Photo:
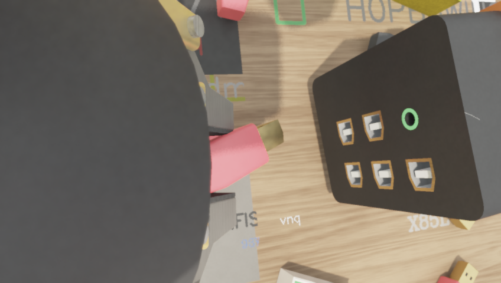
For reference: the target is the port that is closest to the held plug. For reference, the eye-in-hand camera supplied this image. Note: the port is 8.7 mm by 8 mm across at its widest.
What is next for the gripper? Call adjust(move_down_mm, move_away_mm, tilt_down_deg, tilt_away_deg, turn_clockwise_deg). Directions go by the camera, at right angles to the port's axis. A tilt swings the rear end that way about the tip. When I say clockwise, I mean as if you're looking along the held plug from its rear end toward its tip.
adjust(3.6, 3.6, -13, 28, 0)
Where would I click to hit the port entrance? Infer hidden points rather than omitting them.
(373, 126)
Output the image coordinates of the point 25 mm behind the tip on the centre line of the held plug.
(216, 162)
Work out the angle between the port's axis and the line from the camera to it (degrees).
53°
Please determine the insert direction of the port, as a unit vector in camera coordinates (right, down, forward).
[0.94, -0.16, 0.30]
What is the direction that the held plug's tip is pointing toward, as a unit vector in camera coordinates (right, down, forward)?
[0.64, -0.33, 0.69]
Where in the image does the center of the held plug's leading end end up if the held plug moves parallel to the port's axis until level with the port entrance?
(378, 115)
